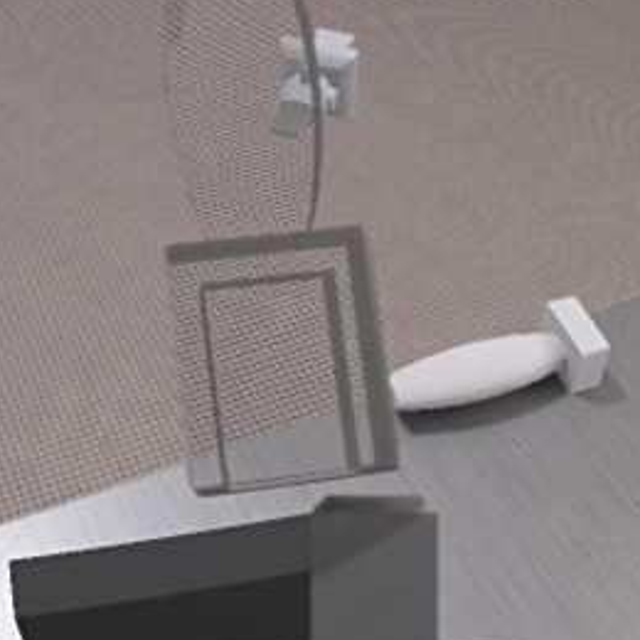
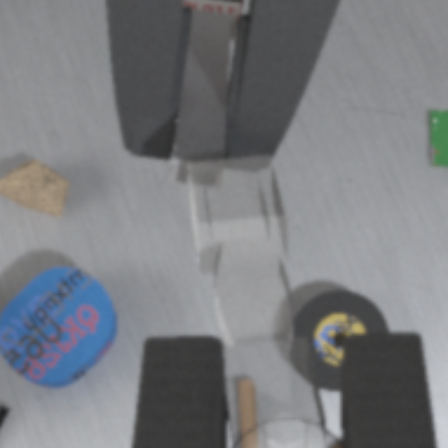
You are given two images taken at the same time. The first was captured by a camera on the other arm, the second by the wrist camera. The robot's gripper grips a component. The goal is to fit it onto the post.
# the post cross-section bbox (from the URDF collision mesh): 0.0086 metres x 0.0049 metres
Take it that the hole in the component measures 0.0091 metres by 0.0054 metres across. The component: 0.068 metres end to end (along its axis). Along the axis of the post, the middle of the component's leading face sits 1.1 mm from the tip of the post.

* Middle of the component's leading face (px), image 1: [291, 480]
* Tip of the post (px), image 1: [374, 495]
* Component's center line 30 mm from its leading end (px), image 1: [239, 64]
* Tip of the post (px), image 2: [196, 177]
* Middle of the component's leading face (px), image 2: [230, 182]
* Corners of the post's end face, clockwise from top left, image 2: [178, 167], [217, 172], [214, 186], [176, 181]
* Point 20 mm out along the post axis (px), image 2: [190, 254]
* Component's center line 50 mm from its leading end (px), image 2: [272, 402]
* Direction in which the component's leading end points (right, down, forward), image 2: [-0.11, -0.55, 0.83]
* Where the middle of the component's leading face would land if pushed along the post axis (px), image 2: [231, 178]
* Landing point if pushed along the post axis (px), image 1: [291, 495]

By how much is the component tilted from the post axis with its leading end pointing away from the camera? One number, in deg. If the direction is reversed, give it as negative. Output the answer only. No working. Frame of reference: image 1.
+2

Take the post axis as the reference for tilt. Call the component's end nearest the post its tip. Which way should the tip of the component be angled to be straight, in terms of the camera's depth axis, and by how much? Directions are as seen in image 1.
Toward the camera, 2°

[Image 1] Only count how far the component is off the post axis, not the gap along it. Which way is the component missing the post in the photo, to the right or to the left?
It's missing it to the left.

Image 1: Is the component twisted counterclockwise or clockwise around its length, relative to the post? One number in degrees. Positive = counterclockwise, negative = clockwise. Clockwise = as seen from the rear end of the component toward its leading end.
+11

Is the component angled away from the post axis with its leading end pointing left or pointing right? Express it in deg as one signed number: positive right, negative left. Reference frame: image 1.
+8

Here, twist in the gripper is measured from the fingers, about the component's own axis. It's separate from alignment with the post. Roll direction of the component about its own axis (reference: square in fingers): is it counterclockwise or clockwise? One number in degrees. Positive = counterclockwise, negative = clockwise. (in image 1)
0
